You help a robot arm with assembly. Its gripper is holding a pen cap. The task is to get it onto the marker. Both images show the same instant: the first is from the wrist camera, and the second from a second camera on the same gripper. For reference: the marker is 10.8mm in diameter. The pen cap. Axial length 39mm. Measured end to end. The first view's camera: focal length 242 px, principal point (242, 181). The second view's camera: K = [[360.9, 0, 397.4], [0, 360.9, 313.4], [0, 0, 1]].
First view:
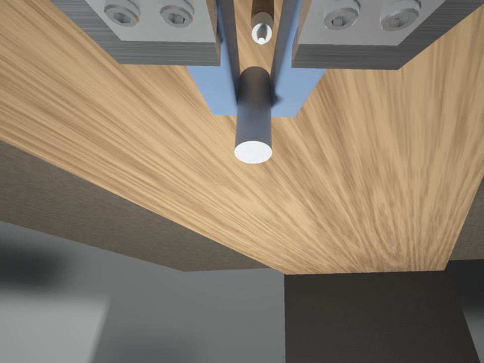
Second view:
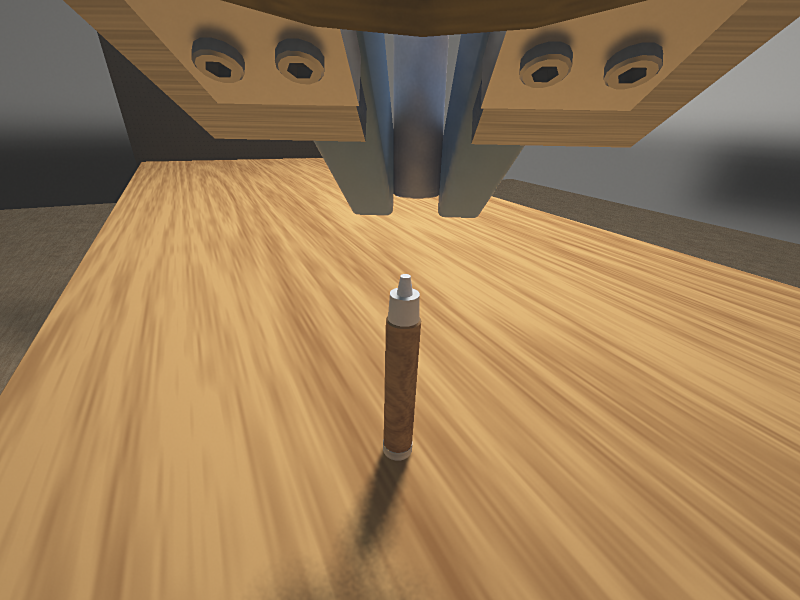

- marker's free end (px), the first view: (261, 41)
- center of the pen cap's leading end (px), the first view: (254, 79)
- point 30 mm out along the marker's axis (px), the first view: (259, 82)
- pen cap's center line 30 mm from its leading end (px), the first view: (253, 132)
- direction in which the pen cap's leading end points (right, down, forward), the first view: [0.04, -0.87, 0.49]
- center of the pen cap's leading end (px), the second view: (416, 194)
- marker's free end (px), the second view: (405, 276)
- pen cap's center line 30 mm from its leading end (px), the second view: (420, 70)
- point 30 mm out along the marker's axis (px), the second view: (410, 175)
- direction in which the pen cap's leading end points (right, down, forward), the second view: [-0.01, 0.88, 0.48]
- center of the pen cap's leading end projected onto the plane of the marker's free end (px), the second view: (412, 273)
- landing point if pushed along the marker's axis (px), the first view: (256, 46)
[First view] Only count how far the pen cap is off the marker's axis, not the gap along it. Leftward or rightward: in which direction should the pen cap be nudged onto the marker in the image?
Rightward
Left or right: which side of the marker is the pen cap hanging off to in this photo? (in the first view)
left
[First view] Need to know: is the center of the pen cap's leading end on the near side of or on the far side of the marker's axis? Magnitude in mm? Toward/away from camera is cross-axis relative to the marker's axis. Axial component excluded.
far side, 3 mm
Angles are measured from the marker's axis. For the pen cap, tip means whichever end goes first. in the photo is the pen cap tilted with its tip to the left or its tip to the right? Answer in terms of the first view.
left
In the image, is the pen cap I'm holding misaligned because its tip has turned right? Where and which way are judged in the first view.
No
